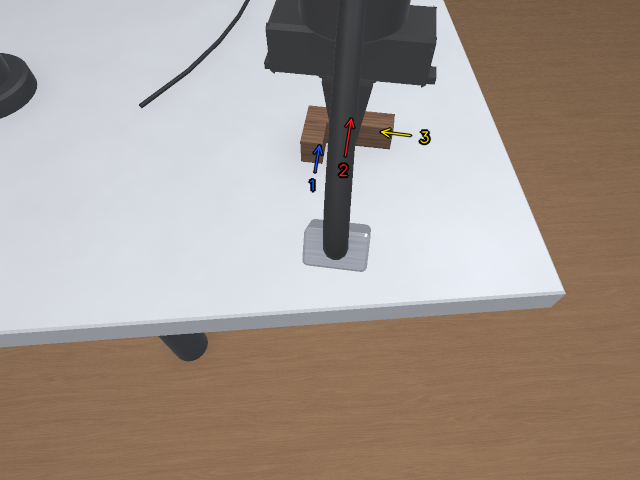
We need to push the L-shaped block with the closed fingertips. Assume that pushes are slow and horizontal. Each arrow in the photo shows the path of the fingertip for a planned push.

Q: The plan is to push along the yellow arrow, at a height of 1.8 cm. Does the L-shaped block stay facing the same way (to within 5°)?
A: Yes
